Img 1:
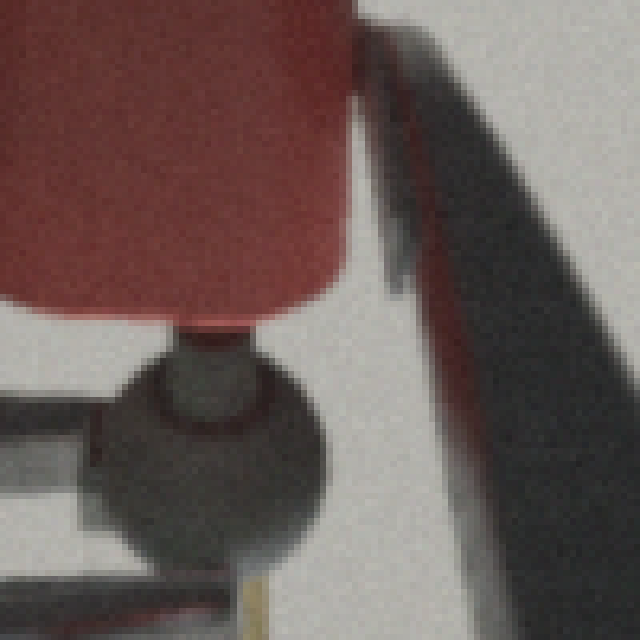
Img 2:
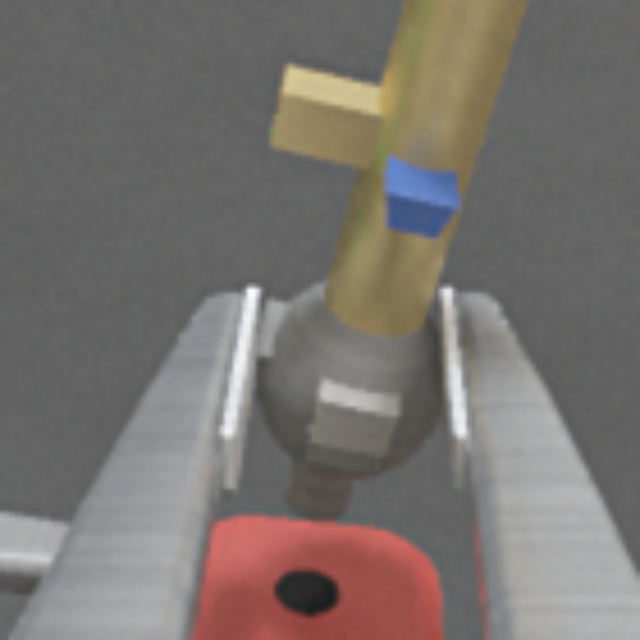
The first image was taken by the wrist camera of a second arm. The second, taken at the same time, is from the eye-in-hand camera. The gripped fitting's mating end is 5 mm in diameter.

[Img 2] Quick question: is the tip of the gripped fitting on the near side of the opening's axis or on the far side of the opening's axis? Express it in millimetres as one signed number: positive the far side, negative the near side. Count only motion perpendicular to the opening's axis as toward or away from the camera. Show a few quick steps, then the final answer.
Img 2: tip at [315, 502], opening at [307, 591]
Img 1: tip at [213, 321], opening at [161, 225]
Let g be the gap along the axis, d the offset away from img 2's camera, and s the offset to the right in img 2
s ≈ -0.3 mm
In img 2 it looks 6.8 mm out along the axis: 0.72 g + 0.69 d = 6.8
In img 1 it looks 2.9 mm across the axis (right is positive): 1.0 d + 0.05 s = 2.9
Solving: g = 6.7 mm, d = 2.9 mm
Answer: 2.9
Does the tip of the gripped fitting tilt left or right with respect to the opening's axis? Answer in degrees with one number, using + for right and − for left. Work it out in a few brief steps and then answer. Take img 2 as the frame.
Tip at [315, 502]
30 mm back along its center line: [413, 174]
If it were straight, that would be at [361, 162]
The difference has a component of 52.9 px right
At about 14.78 px/mm, that's 52.9 / 14.78 = 3.6 mm
Its rear end leans asin(3.6 / 30) = 7° that way, so its tip points left
Answer: -7
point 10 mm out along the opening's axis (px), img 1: [163, 362]
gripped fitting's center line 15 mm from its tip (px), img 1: [211, 491]
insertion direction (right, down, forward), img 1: [-0.01, -0.87, -0.49]
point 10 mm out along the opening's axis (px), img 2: [320, 493]
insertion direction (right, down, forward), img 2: [-0.12, 0.86, 0.50]
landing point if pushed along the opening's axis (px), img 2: [306, 565]
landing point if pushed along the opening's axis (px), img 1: [212, 229]
